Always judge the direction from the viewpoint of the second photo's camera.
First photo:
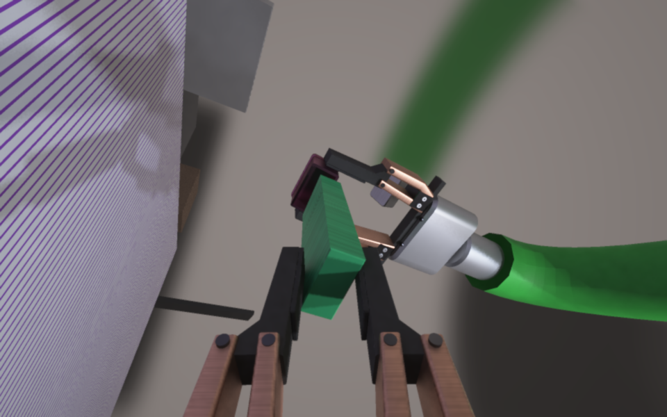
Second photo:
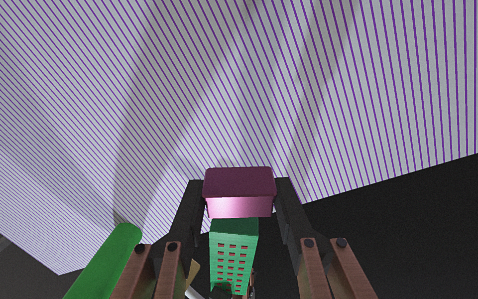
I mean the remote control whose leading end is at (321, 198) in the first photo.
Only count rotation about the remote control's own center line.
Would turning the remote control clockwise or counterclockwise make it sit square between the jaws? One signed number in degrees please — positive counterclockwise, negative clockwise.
-24
